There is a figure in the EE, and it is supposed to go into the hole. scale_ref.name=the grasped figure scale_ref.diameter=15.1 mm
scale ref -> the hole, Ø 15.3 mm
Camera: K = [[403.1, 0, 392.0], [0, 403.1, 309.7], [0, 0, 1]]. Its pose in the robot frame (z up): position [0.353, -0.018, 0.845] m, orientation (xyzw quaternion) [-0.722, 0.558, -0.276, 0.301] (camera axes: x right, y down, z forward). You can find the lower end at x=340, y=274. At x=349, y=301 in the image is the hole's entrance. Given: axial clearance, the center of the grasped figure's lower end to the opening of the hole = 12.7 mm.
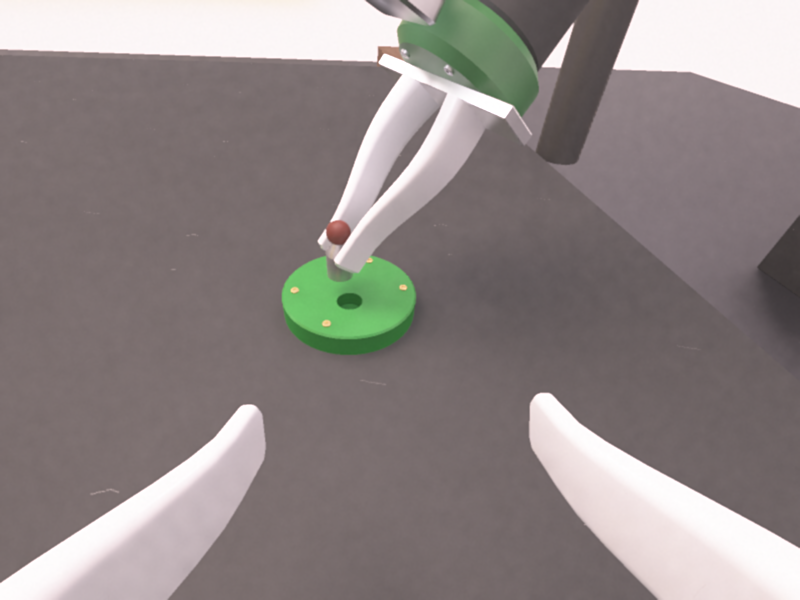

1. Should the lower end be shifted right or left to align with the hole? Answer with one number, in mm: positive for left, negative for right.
-5
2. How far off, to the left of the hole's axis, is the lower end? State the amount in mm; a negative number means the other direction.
5
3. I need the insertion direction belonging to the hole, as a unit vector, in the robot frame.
[0.00, 0.00, -1.00]
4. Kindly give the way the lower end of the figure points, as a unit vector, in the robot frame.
[0.02, -0.01, -1.00]
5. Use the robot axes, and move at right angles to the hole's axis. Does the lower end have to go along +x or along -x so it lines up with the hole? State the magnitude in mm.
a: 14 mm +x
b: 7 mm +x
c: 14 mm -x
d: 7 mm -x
d
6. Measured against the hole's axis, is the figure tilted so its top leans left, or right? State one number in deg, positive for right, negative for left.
-1
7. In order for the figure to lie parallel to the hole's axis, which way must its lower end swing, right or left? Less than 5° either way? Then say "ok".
ok
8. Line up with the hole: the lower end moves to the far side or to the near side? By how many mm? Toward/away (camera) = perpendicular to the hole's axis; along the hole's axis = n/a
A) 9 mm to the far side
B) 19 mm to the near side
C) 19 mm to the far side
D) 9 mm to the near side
D
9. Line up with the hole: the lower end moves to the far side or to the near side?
near side
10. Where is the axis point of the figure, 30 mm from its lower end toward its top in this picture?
x=338, y=229
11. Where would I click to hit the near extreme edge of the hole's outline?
x=349, y=309
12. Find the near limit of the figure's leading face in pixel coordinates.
x=340, y=282
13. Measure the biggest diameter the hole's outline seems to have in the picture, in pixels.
26 px
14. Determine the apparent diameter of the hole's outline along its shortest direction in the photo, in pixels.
17 px
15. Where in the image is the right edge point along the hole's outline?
x=362, y=300
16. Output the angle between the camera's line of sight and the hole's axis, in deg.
49°
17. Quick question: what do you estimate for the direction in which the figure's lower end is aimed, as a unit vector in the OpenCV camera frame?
[-0.05, 0.73, 0.68]
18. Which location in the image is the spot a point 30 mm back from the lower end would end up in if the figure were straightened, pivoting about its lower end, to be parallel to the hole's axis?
x=339, y=229
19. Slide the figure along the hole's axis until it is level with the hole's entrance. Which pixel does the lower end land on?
x=340, y=291
